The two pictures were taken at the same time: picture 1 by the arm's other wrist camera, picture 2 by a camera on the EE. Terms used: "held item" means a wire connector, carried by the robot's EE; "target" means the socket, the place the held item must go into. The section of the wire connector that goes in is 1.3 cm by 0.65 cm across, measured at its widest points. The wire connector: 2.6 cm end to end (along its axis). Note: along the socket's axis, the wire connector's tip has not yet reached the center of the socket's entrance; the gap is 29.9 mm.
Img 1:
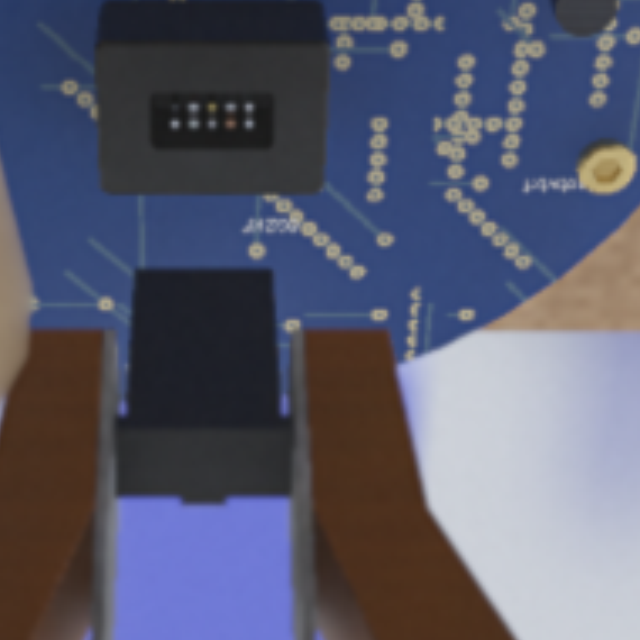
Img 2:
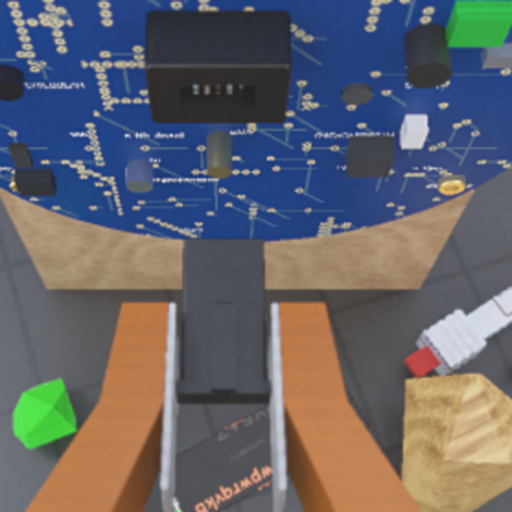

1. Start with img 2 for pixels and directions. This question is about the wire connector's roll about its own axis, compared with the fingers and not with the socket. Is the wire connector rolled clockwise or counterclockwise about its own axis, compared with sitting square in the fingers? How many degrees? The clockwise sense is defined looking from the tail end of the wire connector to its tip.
0°
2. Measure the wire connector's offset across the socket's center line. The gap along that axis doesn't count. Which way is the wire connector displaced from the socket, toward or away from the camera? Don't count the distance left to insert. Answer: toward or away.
toward
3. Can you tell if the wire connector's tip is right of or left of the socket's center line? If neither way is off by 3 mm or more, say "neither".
neither
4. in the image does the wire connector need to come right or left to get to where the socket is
left
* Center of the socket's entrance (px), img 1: (212, 121)
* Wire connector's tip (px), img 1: (203, 295)
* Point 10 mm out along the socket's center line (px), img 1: (212, 165)
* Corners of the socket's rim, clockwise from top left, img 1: (149, 92), (275, 92), (273, 149), (150, 149)
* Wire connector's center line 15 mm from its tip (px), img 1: (203, 388)
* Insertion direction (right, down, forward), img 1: [0.00, -0.57, 0.82]
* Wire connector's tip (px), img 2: (223, 245)
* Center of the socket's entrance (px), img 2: (218, 97)
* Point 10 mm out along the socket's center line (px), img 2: (218, 147)
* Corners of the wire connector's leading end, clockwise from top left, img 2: (182, 237), (264, 237), (262, 253), (184, 253)
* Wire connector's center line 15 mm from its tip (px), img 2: (223, 333)
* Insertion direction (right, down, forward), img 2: [0.00, -0.94, 0.33]
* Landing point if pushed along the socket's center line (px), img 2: (223, 87)
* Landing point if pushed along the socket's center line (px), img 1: (203, 146)
